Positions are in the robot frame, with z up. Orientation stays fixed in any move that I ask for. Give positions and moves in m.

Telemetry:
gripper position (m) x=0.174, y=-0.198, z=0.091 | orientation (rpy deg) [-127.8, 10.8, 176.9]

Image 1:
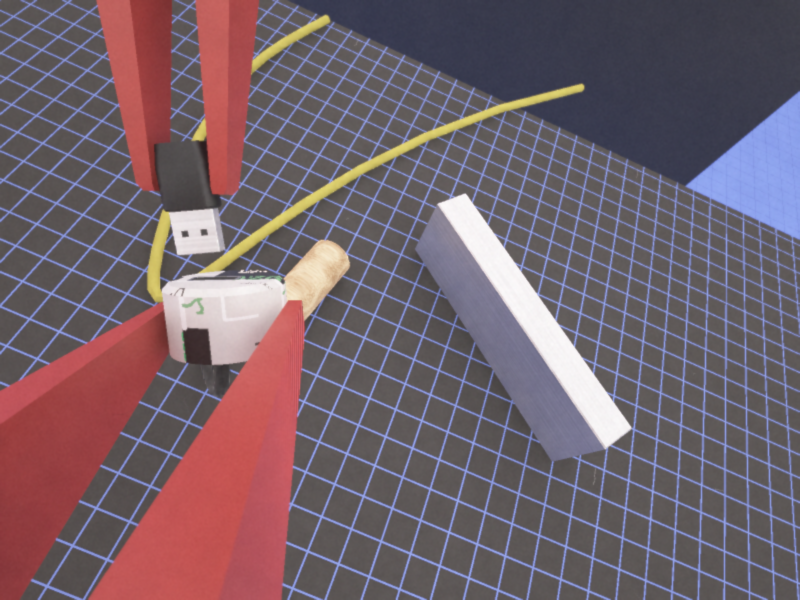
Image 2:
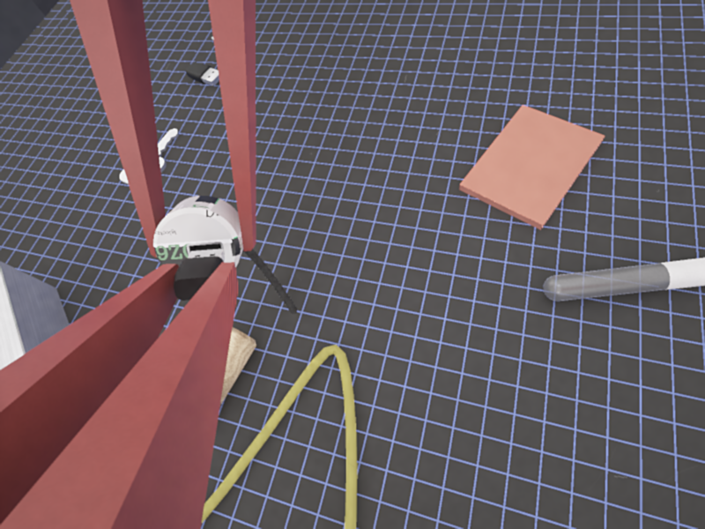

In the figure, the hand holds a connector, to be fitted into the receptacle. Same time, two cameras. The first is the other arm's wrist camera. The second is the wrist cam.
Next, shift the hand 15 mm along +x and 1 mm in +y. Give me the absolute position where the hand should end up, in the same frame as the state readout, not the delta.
x=0.189, y=-0.197, z=0.091
